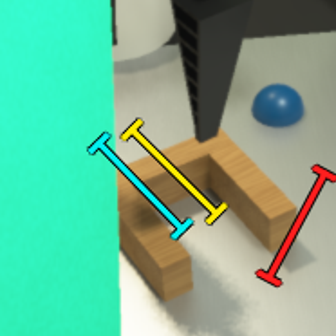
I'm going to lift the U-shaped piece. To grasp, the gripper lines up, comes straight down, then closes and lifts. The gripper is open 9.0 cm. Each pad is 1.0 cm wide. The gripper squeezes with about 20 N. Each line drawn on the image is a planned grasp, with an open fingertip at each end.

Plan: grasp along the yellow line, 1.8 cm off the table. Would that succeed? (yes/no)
yes
